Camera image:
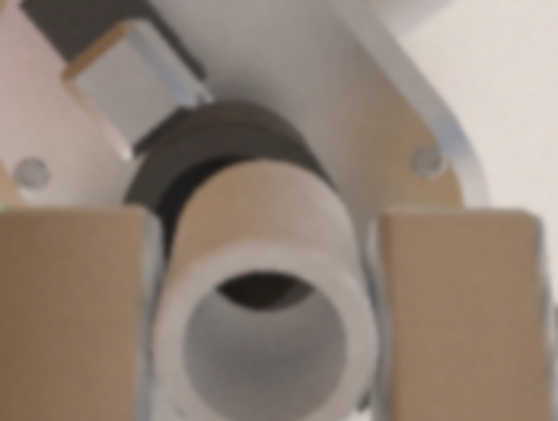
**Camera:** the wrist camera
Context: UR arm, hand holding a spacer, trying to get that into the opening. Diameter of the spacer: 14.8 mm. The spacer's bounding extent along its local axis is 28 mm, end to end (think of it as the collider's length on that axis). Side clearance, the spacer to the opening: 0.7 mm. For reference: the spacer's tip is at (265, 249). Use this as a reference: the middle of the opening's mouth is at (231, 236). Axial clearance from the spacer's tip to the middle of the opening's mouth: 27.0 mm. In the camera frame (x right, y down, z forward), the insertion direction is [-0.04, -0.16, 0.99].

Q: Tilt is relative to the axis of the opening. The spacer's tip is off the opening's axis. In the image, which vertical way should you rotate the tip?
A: Down

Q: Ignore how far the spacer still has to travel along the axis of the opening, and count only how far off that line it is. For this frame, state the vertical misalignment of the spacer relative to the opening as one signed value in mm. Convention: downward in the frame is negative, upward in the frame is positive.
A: +2.8 mm

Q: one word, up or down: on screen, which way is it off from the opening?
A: up

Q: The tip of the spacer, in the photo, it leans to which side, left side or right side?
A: right

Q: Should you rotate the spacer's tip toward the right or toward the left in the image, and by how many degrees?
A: Toward the left, 2°

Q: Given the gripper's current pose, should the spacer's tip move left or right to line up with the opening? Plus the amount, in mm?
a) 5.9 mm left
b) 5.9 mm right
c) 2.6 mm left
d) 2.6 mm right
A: c
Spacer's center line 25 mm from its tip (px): (265, 337)
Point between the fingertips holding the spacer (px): (265, 232)
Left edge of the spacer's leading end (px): (175, 249)
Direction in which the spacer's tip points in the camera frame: [-0.01, -0.24, 0.97]
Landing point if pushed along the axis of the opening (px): (257, 208)
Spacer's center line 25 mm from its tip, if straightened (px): (275, 306)
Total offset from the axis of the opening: 3.8 mm
